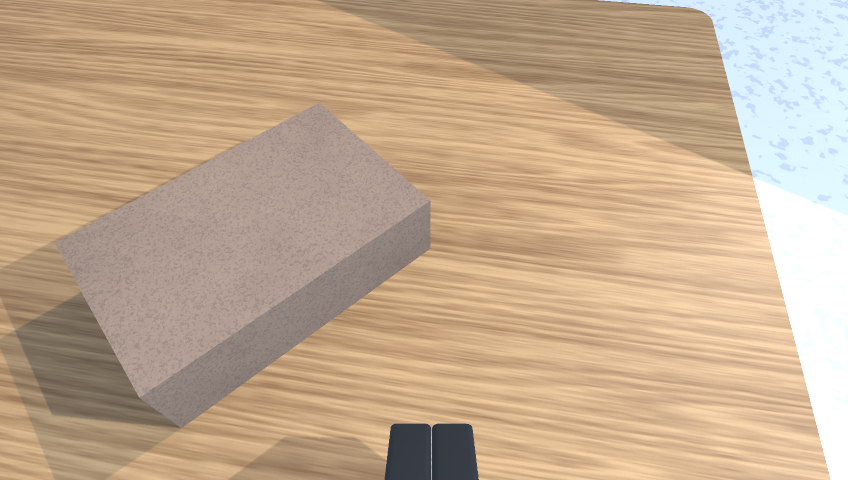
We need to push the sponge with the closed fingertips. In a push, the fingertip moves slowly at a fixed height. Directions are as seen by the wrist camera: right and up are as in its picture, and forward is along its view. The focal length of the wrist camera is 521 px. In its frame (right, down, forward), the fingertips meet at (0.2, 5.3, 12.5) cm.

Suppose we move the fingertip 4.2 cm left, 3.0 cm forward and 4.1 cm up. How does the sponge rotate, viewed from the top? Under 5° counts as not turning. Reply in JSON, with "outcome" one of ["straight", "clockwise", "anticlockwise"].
{"outcome": "straight"}

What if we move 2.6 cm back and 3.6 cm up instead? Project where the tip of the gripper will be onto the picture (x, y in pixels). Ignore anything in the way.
(433, 325)
